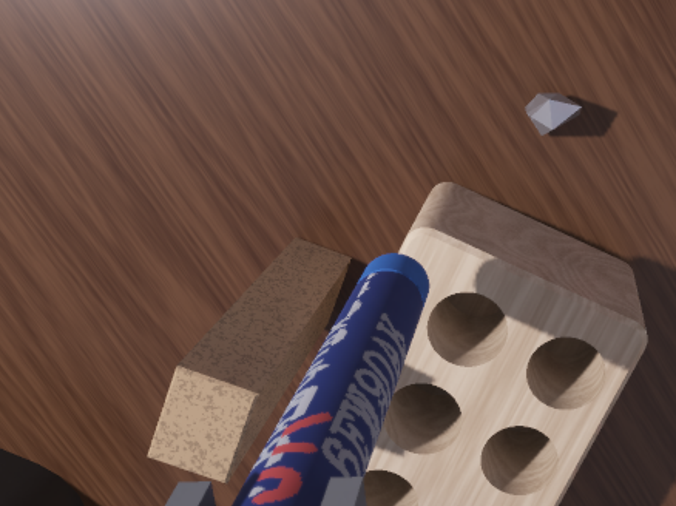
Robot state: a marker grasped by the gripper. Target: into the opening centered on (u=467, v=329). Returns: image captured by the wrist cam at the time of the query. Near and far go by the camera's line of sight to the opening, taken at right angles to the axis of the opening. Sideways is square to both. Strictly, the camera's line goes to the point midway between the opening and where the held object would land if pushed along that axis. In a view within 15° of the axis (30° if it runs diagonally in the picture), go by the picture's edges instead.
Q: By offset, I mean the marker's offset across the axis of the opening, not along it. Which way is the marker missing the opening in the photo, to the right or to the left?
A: It's missing it to the left.
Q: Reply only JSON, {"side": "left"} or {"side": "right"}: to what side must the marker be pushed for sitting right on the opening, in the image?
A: {"side": "right"}
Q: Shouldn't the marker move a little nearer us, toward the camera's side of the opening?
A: No
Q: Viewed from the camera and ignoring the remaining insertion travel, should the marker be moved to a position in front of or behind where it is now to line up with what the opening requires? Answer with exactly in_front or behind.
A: behind
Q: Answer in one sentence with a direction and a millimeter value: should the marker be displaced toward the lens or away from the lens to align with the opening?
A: It should be displaced 17.0 mm away from the lens.
